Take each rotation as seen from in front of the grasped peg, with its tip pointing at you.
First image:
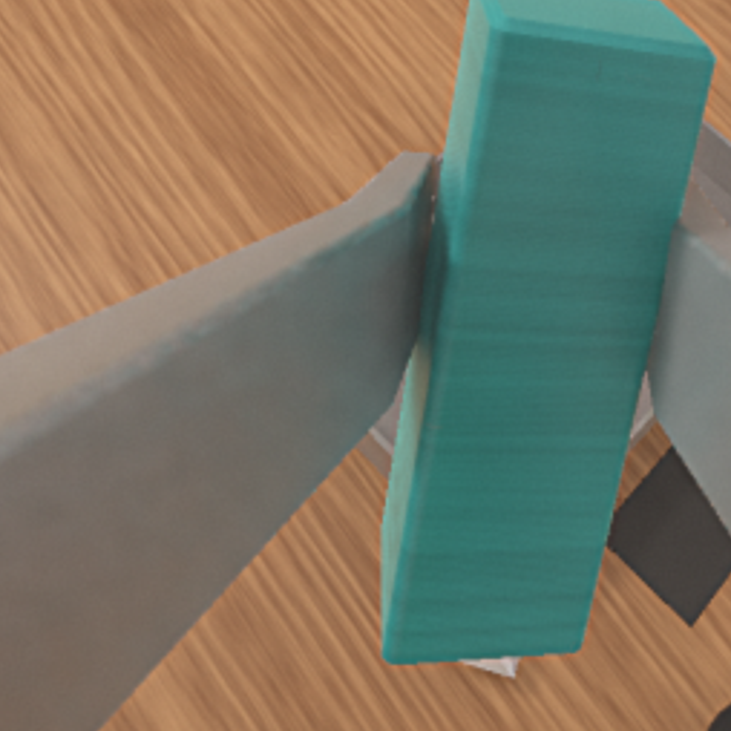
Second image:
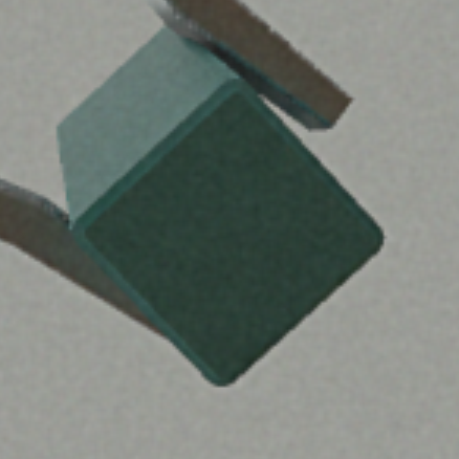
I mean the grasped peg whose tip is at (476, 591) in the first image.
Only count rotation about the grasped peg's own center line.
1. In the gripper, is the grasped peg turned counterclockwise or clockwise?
Clockwise
